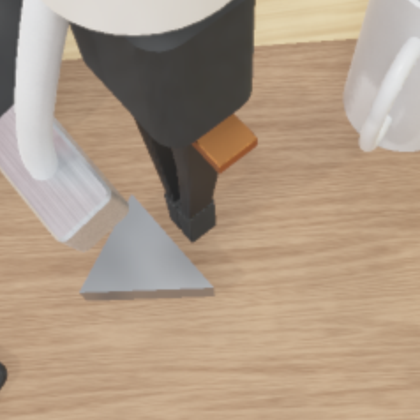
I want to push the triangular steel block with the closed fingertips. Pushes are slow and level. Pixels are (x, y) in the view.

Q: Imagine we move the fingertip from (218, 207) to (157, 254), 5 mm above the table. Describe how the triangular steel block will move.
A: It slides along with almost no turn.
